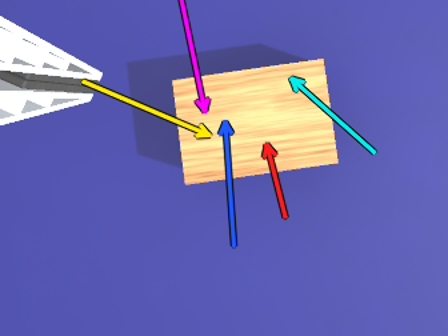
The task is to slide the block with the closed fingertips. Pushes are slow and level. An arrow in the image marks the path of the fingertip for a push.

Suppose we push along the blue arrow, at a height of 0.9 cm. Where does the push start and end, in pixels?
From (233, 245) to (225, 122)

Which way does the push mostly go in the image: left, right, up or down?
up

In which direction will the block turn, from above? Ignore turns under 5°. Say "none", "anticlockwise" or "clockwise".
clockwise
